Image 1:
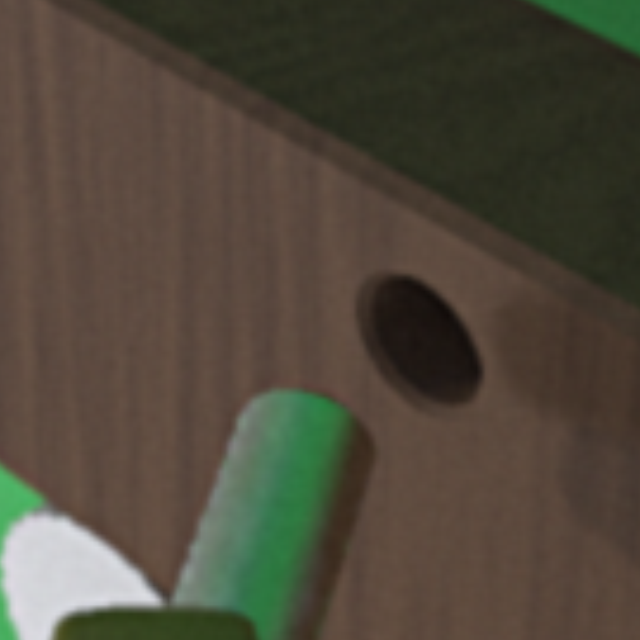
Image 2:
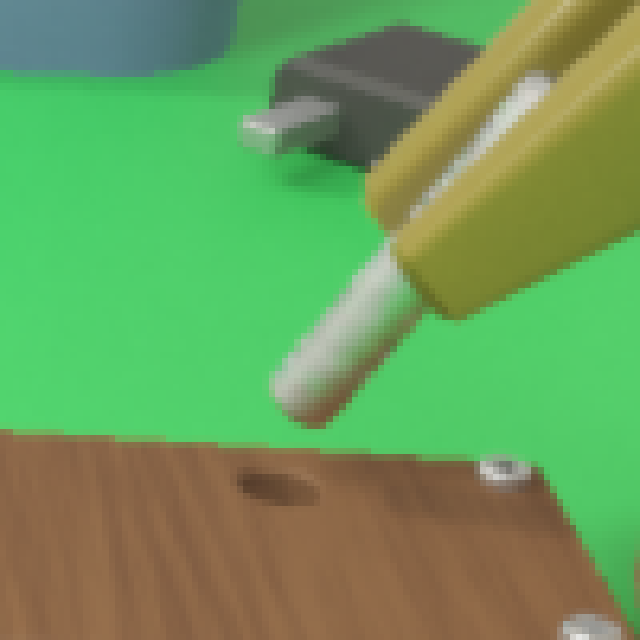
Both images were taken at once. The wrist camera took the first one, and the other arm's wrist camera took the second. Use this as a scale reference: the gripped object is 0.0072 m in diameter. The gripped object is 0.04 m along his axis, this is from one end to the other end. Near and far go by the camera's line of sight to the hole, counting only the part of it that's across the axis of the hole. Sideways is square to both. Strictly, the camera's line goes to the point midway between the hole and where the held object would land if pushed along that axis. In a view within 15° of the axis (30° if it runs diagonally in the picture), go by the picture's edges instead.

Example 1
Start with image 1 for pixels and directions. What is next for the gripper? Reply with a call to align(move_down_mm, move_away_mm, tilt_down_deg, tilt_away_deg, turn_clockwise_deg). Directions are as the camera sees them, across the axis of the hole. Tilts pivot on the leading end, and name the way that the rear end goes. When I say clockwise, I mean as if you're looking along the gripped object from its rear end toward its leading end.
align(0.1, -0.1, -27, 9, 0)
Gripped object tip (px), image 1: x=314, y=422
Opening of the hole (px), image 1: x=418, y=345
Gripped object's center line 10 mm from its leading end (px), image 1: x=259, y=581
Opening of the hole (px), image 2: x=280, y=485
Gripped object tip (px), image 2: x=293, y=409
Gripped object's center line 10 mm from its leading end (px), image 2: x=358, y=333
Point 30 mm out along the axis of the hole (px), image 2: x=332, y=192
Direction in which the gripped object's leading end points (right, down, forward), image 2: [-0.54, 0.67, 0.51]
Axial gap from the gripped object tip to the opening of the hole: 8.1 mm
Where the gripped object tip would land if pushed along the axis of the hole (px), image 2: x=279, y=485
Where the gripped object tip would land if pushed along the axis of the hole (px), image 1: x=417, y=345
